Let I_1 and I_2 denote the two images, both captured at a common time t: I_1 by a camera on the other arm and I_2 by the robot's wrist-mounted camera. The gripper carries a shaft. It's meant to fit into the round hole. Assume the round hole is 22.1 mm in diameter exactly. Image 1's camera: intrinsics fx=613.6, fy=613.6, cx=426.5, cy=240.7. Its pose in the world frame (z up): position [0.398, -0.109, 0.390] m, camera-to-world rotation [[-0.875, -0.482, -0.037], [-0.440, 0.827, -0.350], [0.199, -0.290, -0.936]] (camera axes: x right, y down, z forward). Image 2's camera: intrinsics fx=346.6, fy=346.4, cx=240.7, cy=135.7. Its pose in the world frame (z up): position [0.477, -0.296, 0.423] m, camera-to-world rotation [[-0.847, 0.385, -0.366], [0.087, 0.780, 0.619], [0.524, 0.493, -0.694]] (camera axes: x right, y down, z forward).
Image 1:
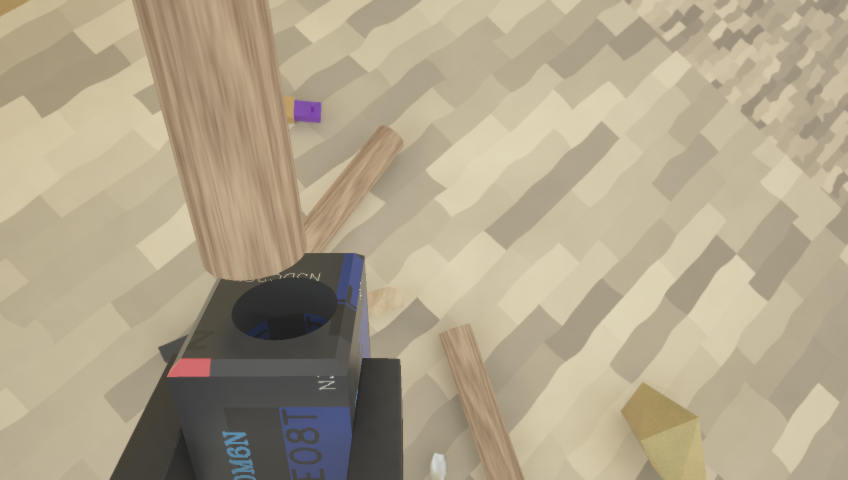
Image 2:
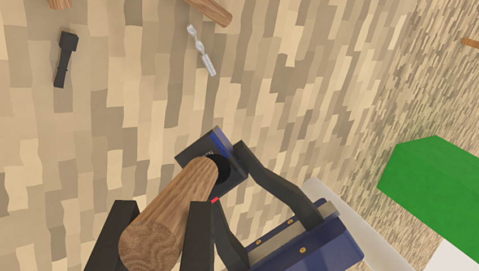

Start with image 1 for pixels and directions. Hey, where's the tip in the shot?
(255, 251)
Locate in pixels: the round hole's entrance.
(285, 306)
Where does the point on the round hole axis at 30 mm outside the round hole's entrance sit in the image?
(266, 177)
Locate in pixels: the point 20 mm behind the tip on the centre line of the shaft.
(236, 163)
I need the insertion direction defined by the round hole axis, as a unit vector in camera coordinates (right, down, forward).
[0.00, 0.86, 0.51]
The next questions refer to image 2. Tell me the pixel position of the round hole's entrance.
(215, 169)
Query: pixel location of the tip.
(202, 172)
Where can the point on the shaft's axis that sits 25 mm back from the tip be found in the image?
(195, 182)
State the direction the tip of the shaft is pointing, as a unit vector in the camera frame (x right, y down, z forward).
[0.06, -0.14, 0.99]
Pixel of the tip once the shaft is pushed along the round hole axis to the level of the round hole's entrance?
(204, 169)
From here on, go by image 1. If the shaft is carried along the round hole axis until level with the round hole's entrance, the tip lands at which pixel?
(262, 293)
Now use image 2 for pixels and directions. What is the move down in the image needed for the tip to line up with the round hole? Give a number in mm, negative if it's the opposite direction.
0.2
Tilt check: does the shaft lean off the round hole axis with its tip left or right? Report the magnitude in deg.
1 deg right
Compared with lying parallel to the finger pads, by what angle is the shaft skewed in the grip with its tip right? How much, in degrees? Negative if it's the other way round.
2
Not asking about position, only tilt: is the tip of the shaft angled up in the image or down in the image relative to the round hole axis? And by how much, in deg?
2 deg up
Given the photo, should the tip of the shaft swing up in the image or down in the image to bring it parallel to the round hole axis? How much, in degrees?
2 deg down
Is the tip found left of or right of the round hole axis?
Left
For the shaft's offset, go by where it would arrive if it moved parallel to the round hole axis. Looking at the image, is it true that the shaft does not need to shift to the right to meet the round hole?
No
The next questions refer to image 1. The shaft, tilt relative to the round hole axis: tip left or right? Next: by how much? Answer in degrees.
2 deg right
